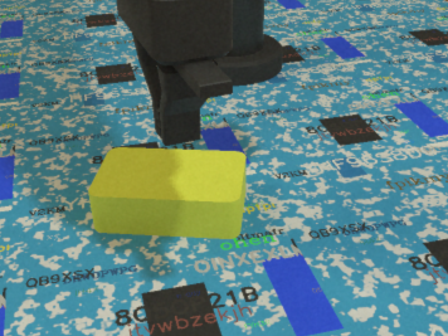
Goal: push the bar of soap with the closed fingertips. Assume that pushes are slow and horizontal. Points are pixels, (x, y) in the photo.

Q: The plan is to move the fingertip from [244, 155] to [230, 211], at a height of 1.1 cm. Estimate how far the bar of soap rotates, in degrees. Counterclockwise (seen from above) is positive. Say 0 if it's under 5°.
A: -45

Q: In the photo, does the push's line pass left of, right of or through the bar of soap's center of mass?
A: Right of it

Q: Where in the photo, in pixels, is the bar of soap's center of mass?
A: [171, 190]

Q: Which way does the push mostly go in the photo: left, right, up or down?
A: down
